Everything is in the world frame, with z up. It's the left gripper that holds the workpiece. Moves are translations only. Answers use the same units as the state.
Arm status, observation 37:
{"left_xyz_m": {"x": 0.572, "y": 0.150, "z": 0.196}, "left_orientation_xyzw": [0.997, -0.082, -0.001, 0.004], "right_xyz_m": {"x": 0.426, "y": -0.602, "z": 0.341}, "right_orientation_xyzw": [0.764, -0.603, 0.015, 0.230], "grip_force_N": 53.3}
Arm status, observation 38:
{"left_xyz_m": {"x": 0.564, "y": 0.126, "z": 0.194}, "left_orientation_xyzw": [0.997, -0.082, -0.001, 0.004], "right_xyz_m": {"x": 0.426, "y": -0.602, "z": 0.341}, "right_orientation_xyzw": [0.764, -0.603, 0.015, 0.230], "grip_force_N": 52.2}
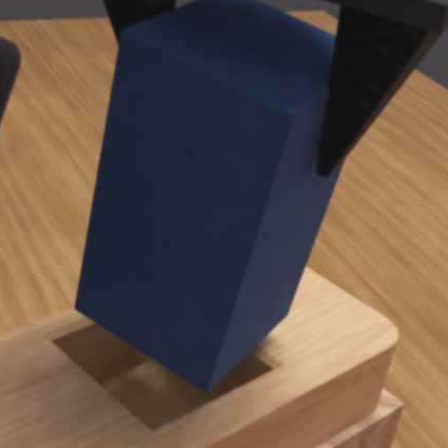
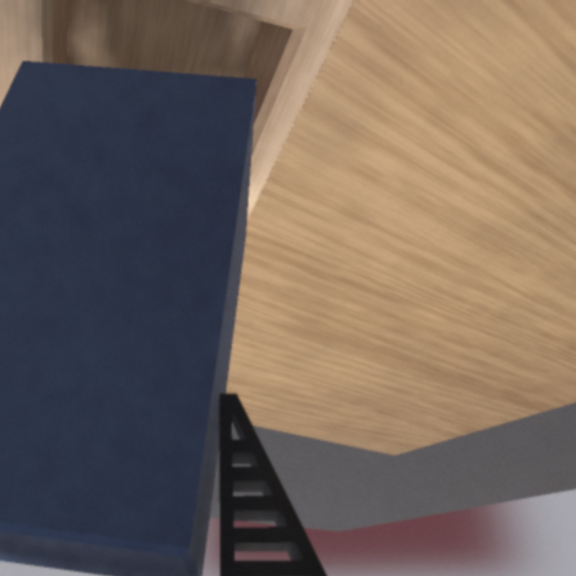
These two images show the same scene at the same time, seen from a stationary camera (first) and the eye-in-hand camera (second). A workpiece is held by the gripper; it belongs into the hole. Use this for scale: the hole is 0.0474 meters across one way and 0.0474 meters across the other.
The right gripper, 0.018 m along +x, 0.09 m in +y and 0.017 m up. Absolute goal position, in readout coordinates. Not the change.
{"x": 0.444, "y": -0.512, "z": 0.358}
